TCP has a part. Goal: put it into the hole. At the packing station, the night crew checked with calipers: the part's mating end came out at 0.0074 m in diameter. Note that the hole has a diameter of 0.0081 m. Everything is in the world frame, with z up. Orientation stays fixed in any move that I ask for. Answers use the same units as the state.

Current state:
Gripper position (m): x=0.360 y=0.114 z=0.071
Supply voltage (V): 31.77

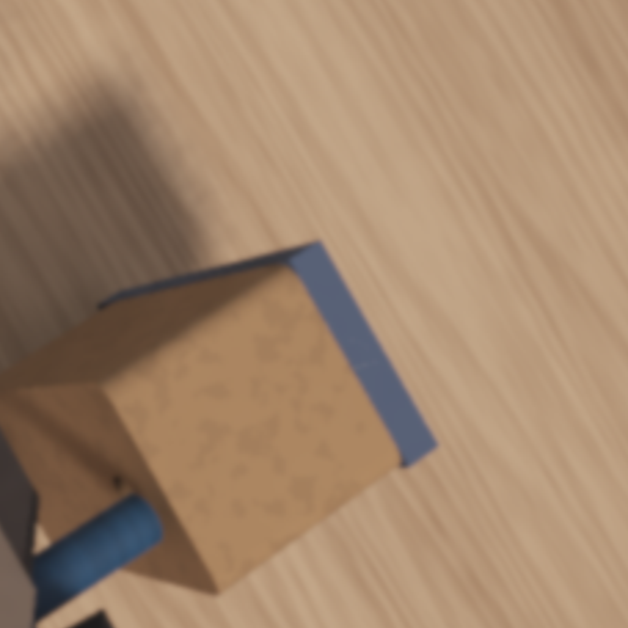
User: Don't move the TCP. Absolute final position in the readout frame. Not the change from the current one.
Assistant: x=0.360 y=0.114 z=0.071
